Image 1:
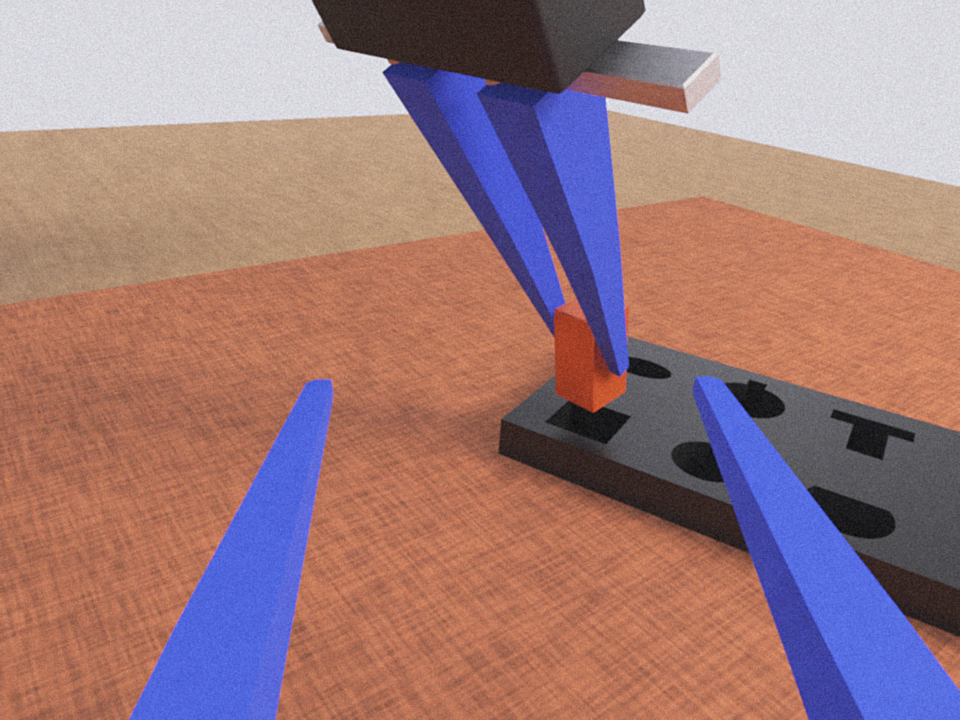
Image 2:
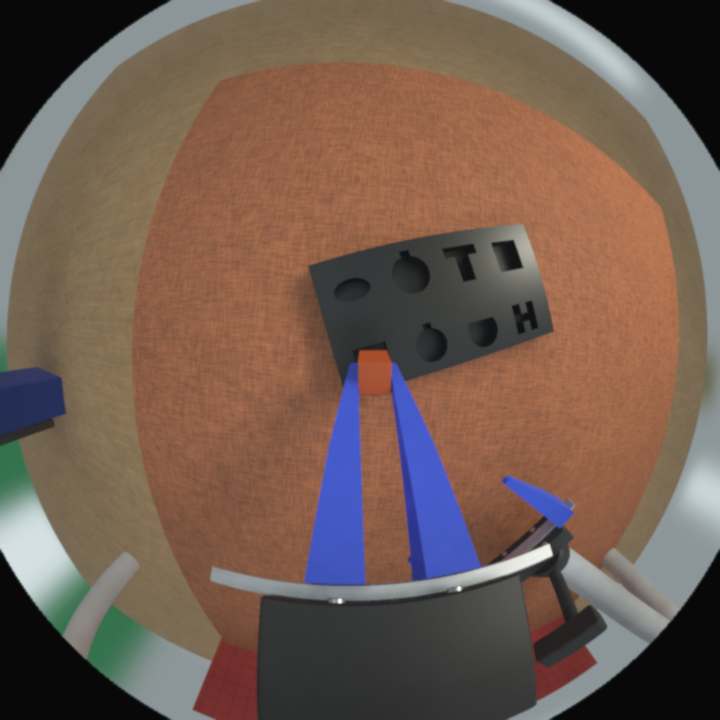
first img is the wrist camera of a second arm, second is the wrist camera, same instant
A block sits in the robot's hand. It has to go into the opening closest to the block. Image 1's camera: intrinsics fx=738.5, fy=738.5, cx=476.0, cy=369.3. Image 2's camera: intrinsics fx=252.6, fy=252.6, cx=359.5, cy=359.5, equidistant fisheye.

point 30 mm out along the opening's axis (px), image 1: (600, 342)
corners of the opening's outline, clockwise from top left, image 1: (544, 422), (573, 396), (631, 416), (606, 444)
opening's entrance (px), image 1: (588, 419)
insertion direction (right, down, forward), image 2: [-0.01, -0.08, 1.00]
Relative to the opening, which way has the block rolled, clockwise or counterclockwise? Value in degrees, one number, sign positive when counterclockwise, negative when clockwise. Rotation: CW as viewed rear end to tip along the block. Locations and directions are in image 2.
-15.9
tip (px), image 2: (373, 363)
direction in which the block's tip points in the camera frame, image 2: [0.02, -0.22, 0.97]
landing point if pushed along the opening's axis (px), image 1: (586, 418)
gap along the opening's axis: 10 mm
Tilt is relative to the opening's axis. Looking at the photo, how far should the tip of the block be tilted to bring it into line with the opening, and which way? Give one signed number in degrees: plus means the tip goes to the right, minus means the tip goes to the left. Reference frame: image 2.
-2.2°
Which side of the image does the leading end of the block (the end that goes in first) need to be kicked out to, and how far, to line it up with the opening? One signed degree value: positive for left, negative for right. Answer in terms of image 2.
2.2°
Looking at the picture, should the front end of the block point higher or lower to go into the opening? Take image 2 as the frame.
lower
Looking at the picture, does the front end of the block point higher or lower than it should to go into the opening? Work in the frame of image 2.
higher
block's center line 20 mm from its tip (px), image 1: (590, 343)
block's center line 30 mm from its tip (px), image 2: (374, 377)
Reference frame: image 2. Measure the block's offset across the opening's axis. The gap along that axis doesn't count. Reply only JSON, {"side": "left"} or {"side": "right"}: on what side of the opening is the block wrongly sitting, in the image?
{"side": "left"}
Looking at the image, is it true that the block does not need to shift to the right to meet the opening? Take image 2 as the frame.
No
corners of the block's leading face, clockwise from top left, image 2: (359, 350), (386, 350), (386, 376), (359, 376)
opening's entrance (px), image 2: (373, 362)
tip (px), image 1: (590, 393)
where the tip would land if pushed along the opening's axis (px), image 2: (372, 362)
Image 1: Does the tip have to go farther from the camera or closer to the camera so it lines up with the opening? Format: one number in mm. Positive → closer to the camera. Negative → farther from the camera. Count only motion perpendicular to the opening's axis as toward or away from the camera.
0
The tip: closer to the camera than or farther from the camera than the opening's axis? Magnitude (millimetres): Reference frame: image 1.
0 mm
